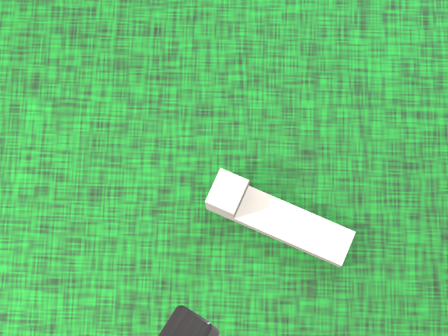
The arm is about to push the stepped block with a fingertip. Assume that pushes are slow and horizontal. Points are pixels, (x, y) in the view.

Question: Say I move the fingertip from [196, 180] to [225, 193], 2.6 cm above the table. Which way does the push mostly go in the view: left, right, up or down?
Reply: right

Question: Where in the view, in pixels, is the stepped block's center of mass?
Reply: [266, 213]

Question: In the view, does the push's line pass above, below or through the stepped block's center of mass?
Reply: Through it

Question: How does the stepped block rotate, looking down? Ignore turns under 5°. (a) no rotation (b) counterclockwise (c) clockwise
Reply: a
